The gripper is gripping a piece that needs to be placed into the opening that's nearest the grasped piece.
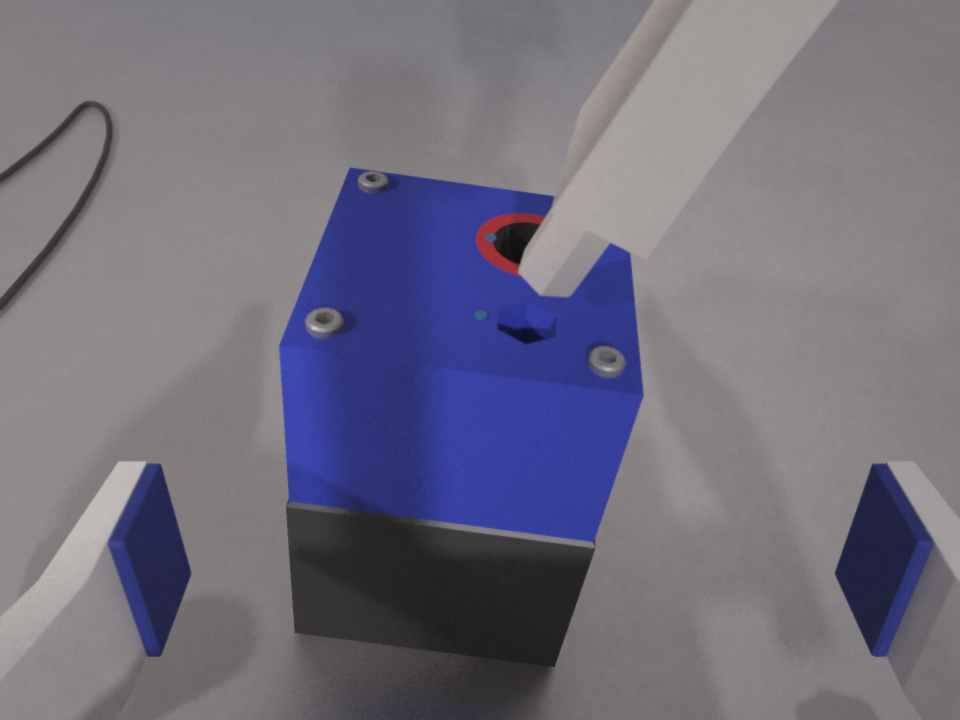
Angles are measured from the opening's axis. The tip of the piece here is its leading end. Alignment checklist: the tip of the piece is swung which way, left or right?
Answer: left

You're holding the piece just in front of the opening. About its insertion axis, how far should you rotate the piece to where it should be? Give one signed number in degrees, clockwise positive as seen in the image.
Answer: -7°

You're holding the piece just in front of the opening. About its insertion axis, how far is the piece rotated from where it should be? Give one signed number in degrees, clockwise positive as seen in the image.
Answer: +7°

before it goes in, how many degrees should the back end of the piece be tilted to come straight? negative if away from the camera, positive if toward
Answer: -7°

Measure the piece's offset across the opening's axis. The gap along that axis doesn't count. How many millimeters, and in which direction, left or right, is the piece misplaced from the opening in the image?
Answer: 1.4 mm, right

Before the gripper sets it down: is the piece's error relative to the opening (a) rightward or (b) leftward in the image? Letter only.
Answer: a

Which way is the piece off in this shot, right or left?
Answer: It's off to the right.

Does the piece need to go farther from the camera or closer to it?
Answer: Closer to the camera, by 4.0 mm.
